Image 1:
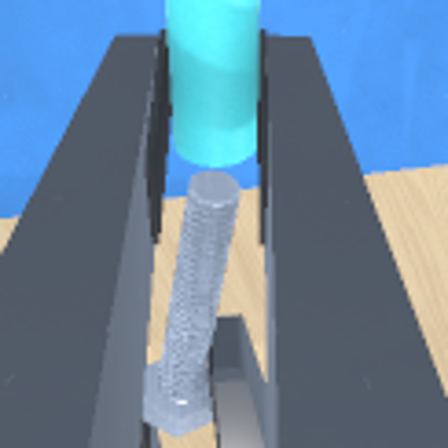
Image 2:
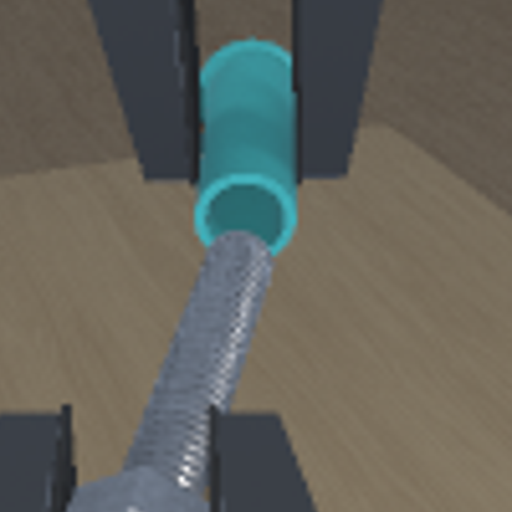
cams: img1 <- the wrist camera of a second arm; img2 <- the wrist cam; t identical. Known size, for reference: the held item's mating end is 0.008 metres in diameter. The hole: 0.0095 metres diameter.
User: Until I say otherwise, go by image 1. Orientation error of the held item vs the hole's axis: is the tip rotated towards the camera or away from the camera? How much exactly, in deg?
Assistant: 0 degrees
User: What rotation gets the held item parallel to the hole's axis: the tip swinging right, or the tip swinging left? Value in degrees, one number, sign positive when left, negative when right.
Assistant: 9
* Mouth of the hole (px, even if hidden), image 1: [216, 140]
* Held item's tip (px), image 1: [215, 185]
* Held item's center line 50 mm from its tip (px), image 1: [177, 399]
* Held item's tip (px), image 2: [240, 259]
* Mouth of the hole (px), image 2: [245, 219]
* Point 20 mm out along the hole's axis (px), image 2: [240, 313]
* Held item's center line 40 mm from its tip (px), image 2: [161, 484]
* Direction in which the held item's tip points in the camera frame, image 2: [0.20, -0.66, 0.73]
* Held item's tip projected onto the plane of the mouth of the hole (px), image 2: [242, 221]
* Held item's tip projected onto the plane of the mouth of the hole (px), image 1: [213, 139]
